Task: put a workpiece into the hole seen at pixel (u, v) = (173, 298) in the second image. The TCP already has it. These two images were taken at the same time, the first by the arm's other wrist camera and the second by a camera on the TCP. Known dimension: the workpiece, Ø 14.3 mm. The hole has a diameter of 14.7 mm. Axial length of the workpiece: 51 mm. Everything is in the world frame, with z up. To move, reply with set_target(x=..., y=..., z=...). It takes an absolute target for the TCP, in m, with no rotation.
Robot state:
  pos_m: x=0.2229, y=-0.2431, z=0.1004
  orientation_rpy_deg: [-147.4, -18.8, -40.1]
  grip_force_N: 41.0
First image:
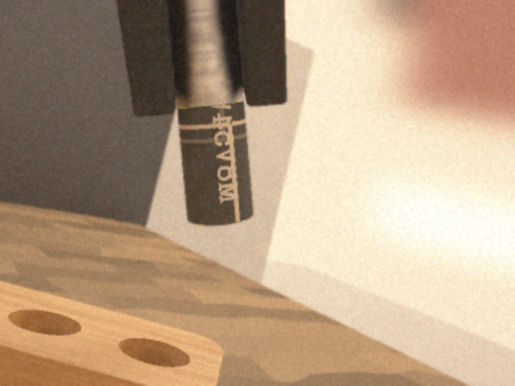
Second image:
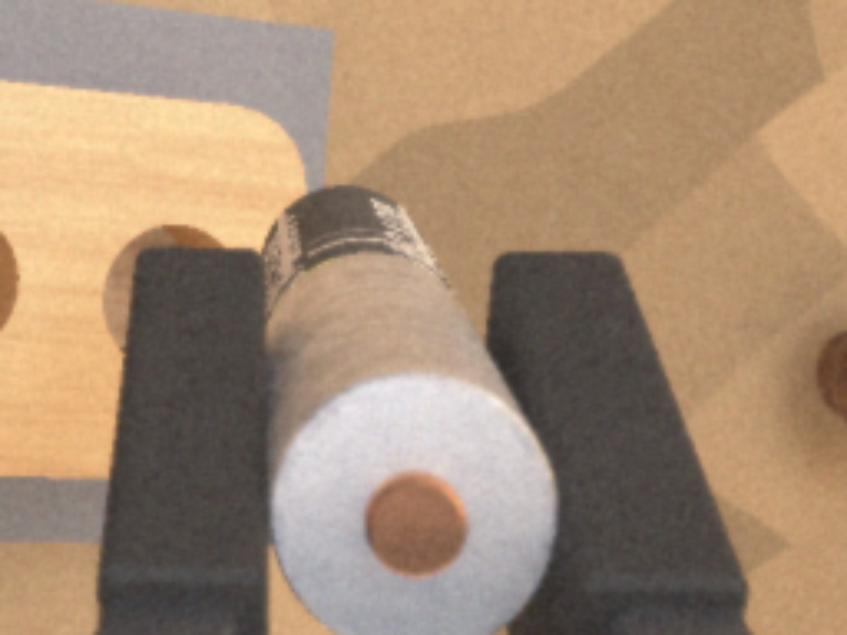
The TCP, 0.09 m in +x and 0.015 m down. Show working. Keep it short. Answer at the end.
Now at x=0.2229, y=-0.2431, z=0.1004
Move by x=0.0900, y=0.0000, z=-0.0150
x: 0.2229 + 0.0900 = 0.3129
y: -0.2431 + 0.0000 = -0.2431
z: 0.1004 - 0.0150 = 0.0854
Answer: set_target(x=0.3129, y=-0.2431, z=0.0854)
